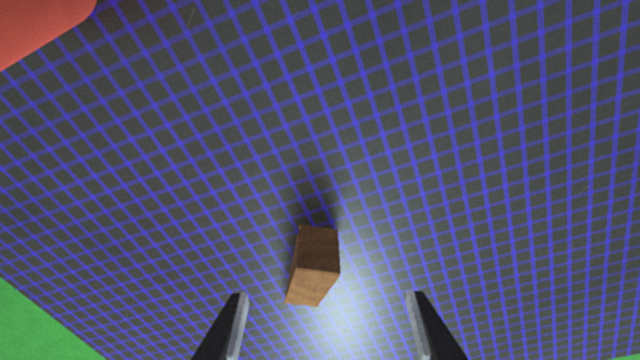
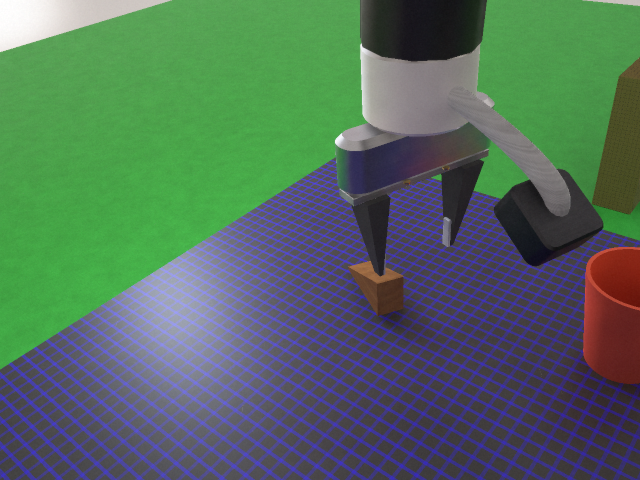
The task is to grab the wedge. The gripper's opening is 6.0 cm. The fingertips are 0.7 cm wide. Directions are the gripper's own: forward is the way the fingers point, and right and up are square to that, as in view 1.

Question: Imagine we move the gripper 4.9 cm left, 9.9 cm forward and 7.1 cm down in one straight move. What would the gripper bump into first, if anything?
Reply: The wedge
